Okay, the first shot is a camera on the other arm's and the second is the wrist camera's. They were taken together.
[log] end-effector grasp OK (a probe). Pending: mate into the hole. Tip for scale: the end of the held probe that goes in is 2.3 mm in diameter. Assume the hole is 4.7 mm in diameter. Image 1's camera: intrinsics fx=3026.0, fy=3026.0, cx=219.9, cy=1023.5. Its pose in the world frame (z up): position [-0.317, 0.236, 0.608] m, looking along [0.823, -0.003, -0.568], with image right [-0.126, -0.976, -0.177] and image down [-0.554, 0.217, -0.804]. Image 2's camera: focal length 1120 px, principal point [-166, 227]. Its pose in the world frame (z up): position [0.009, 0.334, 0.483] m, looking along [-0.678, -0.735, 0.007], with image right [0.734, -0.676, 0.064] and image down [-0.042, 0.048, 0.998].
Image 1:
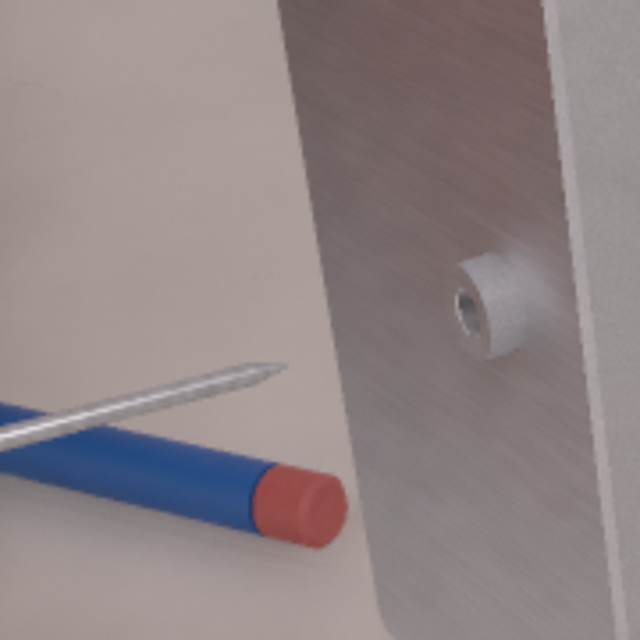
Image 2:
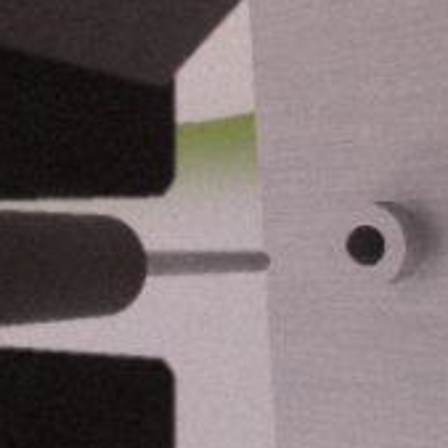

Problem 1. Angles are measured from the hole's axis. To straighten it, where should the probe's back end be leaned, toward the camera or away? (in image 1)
It should be leaned toward the camera.
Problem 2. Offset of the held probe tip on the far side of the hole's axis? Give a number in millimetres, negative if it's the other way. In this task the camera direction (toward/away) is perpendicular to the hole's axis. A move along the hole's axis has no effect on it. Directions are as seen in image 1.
1
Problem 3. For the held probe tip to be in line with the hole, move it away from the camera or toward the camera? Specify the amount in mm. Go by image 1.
toward, 1 mm
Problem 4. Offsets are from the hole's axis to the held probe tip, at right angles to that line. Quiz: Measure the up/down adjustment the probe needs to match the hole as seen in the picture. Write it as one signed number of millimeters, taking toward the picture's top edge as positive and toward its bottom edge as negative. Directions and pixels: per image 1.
-1 mm
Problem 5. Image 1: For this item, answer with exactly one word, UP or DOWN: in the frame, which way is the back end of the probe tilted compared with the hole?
UP
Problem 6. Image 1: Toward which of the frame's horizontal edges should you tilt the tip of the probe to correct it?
Toward the top edge
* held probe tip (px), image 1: [288, 364]
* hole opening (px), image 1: [467, 313]
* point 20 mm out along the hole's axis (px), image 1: [285, 375]
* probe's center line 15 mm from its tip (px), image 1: [140, 402]
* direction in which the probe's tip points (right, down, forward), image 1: [0.97, -0.24, -0.07]
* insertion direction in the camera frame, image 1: [0.91, -0.36, 0.22]
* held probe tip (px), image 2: [269, 261]
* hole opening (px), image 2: [364, 245]
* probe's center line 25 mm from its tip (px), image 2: [174, 263]
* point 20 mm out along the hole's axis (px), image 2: [253, 257]
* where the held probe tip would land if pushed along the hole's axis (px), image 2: [375, 249]
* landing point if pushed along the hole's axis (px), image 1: [461, 305]
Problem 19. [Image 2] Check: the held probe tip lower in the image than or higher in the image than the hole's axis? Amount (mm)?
lower, 1 mm
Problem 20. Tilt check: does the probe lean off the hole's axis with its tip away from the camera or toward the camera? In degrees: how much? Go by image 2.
away, 19°
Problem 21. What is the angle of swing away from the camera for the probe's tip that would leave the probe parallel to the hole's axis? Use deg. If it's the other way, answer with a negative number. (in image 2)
-19
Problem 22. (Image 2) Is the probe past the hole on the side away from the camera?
No
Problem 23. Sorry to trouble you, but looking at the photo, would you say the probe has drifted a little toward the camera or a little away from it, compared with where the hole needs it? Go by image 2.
toward
